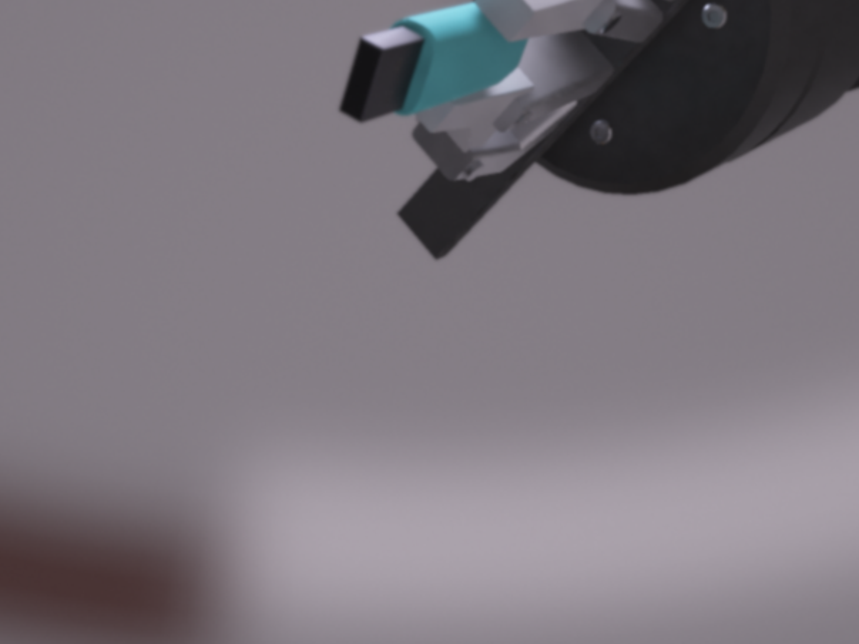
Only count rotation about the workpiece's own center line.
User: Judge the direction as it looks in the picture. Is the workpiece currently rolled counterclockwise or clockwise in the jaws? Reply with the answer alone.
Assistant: counterclockwise

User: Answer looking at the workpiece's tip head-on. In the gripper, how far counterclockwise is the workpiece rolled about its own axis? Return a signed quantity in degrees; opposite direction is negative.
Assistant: 20.4

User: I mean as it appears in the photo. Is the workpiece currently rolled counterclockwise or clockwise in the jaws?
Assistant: counterclockwise

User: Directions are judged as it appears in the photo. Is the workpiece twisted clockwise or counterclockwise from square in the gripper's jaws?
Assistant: counterclockwise
